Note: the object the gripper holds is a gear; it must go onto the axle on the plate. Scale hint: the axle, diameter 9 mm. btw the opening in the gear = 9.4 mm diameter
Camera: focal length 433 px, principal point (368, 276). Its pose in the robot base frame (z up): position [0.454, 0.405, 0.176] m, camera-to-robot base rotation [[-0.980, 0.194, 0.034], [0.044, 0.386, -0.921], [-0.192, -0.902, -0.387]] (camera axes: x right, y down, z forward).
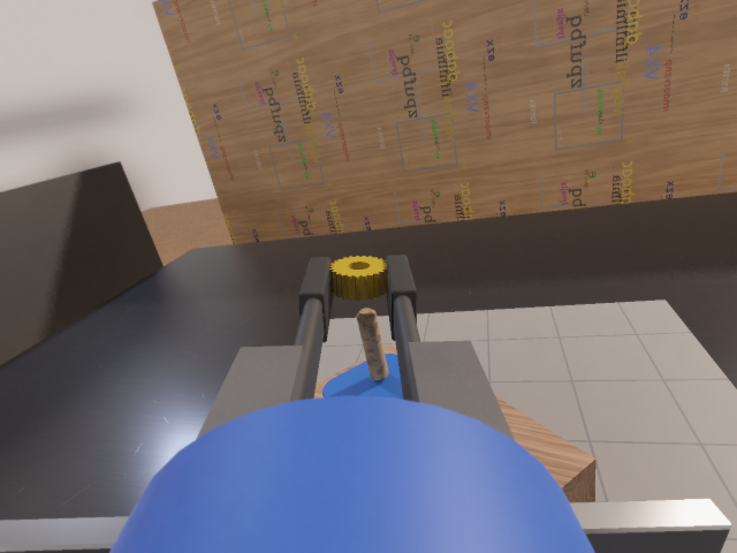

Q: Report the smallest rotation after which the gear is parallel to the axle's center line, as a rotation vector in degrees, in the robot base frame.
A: [0, 10, 0]
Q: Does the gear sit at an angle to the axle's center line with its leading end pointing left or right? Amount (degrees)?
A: left, 10 degrees
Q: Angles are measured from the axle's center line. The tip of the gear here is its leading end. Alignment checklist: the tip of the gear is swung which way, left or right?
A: left
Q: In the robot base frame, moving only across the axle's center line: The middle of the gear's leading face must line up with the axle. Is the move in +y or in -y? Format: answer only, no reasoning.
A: -y
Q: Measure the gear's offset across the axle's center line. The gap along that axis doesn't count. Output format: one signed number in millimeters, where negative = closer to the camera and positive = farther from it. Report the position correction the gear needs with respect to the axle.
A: 3.5
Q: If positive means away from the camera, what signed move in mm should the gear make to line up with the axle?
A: +3.5 mm
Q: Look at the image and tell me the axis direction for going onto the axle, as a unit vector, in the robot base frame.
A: [0.00, 0.00, -1.00]
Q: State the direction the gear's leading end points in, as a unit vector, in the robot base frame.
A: [0.17, 0.01, -0.99]
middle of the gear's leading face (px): (359, 288)
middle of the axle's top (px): (365, 310)
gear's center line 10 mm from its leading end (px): (359, 266)
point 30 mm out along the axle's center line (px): (351, 248)
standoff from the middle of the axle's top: 12.8 mm
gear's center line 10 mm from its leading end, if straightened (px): (355, 267)
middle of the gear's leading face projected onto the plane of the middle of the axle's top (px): (365, 314)
